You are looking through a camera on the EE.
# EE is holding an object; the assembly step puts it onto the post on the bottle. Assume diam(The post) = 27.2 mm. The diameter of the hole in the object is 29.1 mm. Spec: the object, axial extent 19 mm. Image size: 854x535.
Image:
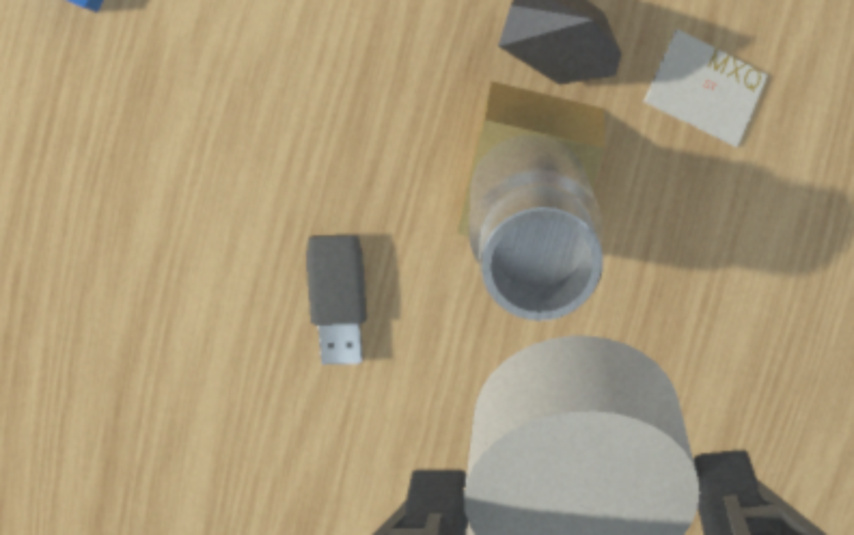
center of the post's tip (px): x=541, y=266
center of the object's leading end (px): x=577, y=422
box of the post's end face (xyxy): [482, 210, 600, 319]
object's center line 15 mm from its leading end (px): x=581, y=485
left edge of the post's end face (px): x=483, y=276
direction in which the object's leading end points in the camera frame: [0.02, -0.31, 0.95]
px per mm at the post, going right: 4.6
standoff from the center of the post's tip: 61.2 mm
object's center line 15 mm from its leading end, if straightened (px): x=588, y=481
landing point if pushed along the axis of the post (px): x=549, y=267

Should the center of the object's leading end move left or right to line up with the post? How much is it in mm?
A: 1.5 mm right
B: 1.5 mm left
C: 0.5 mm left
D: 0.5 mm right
B

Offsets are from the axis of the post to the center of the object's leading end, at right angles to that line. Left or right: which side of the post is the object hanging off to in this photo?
right

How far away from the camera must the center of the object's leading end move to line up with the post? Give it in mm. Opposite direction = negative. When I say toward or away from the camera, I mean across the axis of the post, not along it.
-0.5

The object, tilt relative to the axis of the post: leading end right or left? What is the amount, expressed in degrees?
right, 4°

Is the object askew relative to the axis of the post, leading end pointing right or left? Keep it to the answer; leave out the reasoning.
right
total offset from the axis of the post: 1.6 mm
